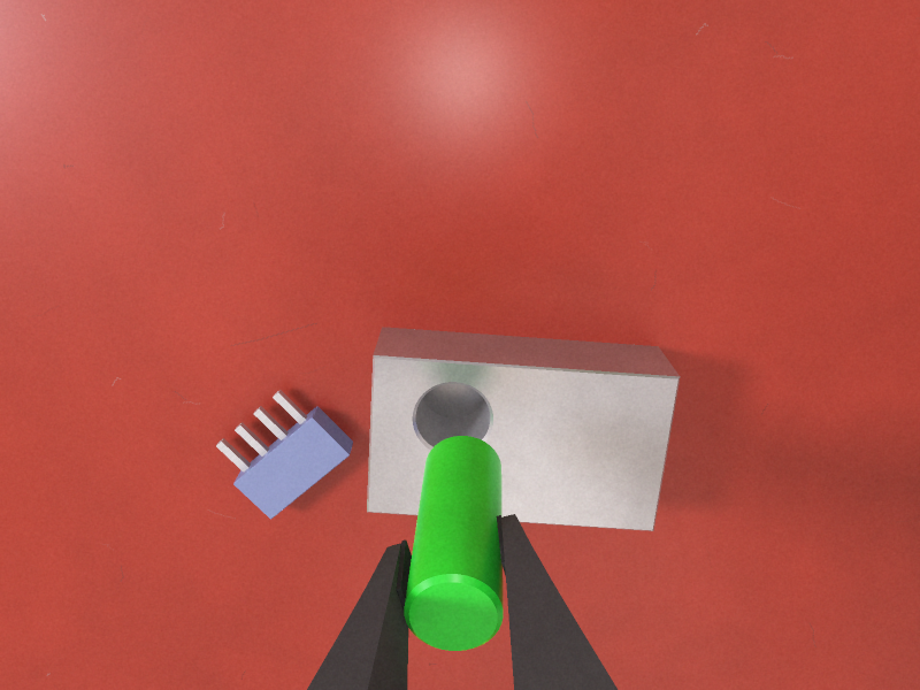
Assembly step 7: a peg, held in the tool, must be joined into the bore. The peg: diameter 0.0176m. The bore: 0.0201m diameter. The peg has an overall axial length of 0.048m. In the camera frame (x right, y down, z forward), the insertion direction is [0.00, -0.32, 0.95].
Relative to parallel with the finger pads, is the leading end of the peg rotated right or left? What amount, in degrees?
5 deg right

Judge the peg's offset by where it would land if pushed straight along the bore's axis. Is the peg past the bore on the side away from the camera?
No

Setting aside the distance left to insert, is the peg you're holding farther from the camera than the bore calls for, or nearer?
Nearer

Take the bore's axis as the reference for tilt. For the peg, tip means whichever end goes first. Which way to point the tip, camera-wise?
Away from the camera.

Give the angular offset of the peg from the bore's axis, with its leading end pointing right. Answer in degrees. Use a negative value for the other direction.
2

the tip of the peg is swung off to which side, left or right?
right

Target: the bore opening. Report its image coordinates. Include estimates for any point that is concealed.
(453, 419)

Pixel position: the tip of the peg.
(463, 466)

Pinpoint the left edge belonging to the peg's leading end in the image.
(429, 465)

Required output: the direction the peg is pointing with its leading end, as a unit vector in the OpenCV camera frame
[0.04, -0.41, 0.91]

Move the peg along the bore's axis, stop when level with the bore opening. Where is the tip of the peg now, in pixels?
(463, 412)

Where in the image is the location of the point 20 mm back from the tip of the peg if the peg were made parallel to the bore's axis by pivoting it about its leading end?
(463, 511)
